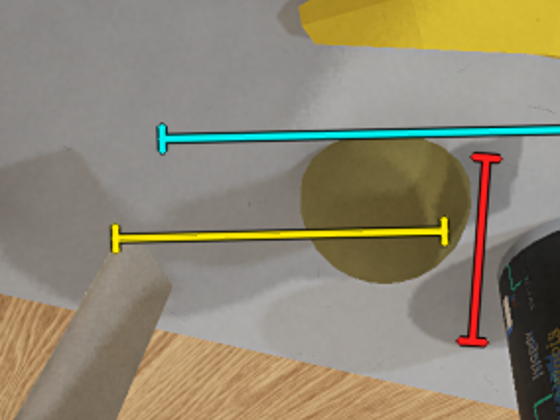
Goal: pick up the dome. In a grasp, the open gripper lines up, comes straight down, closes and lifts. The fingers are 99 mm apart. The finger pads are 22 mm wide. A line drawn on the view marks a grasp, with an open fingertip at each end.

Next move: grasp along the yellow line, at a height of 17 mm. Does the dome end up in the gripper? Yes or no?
No
